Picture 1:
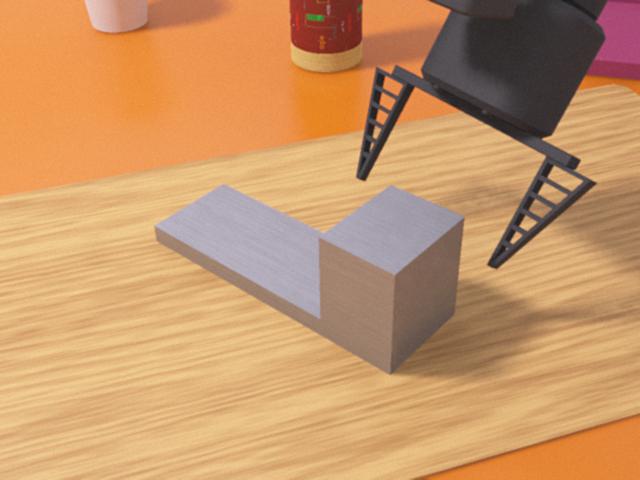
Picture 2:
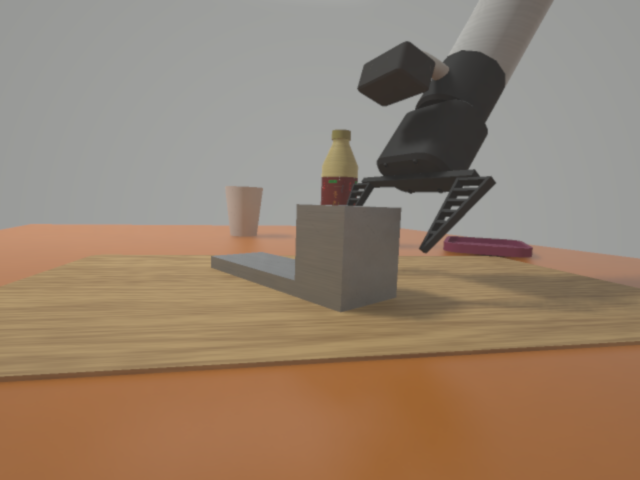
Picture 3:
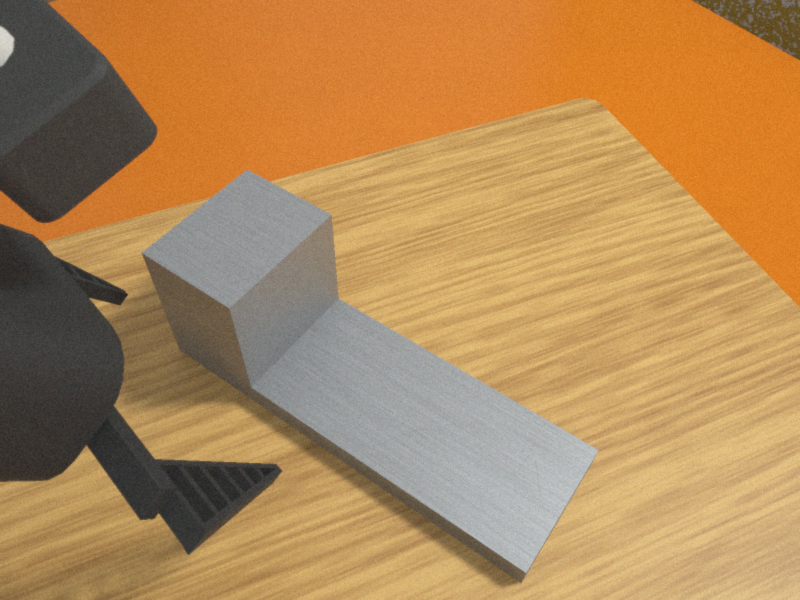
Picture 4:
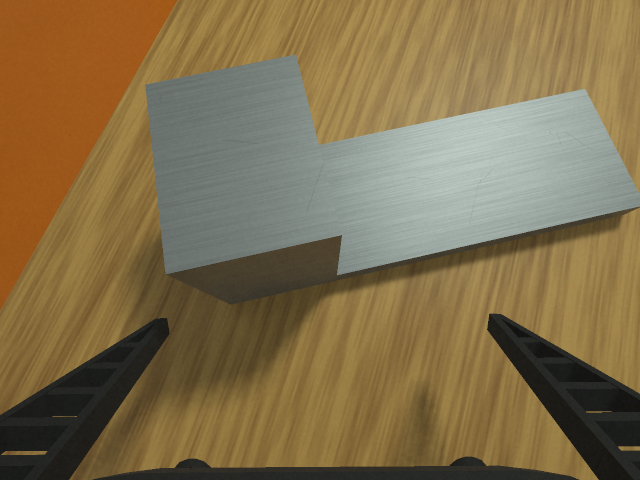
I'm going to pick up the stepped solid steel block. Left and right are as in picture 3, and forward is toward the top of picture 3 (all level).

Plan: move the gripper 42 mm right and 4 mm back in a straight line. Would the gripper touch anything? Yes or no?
Yes
